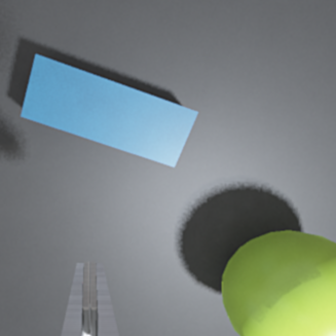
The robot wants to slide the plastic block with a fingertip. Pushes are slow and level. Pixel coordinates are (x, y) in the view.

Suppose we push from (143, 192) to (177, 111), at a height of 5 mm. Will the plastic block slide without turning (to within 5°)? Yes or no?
No
